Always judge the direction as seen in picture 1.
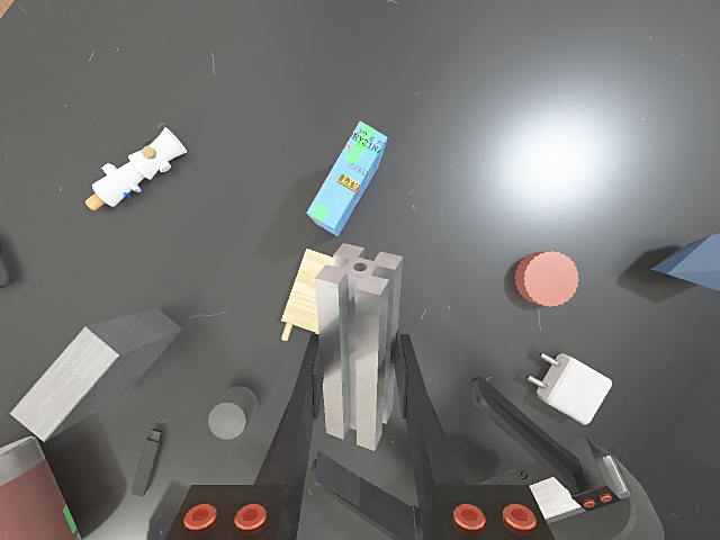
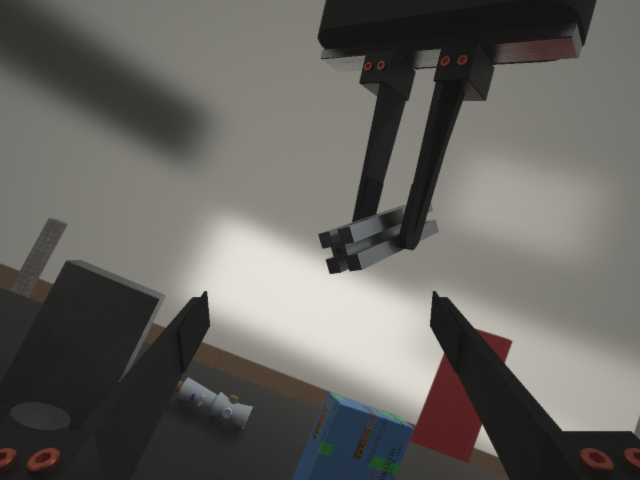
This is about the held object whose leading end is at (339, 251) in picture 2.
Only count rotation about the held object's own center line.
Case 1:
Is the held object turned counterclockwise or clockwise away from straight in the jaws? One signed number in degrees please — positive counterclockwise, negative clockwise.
-22
